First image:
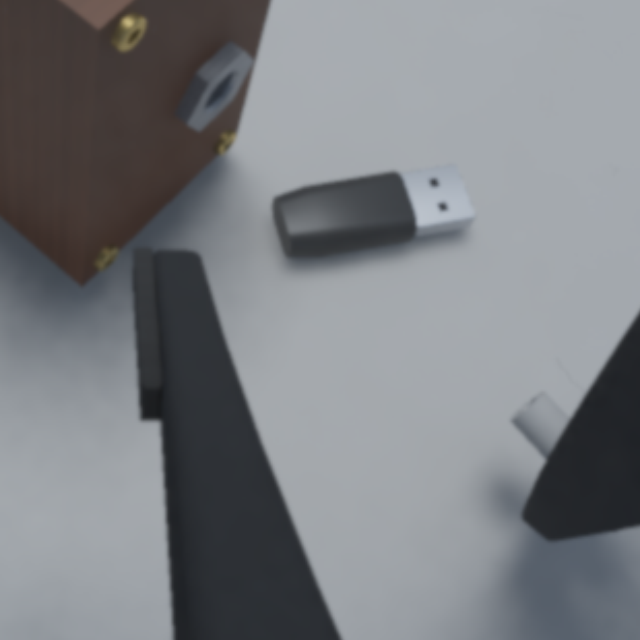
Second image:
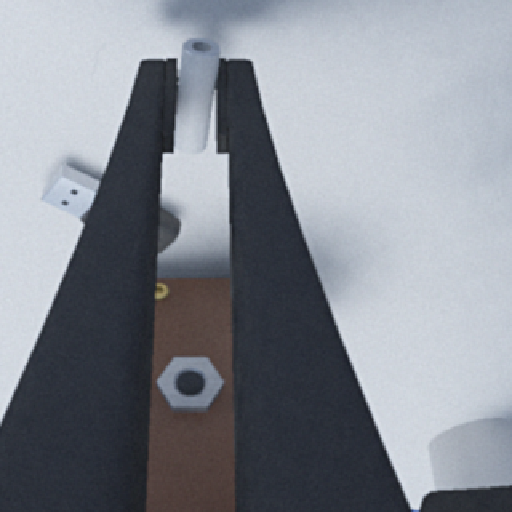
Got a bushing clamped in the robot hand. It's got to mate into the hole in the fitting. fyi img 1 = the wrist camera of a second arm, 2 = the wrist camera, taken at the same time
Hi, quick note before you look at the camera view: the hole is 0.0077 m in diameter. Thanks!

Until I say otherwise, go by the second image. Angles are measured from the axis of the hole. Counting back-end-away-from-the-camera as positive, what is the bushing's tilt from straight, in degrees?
7 degrees

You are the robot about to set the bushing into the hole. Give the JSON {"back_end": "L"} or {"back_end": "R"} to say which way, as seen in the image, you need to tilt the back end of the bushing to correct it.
{"back_end": "L"}

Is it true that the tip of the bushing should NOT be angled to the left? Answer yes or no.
yes

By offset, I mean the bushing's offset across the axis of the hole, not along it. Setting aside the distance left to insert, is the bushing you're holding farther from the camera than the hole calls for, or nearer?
Farther

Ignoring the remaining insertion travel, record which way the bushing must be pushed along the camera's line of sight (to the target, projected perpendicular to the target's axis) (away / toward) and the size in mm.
Toward, 19 mm

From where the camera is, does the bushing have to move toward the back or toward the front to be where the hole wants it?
front

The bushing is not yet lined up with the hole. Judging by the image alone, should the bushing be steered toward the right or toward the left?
Toward the left

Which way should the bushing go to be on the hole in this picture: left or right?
left

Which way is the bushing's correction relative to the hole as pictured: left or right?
Left
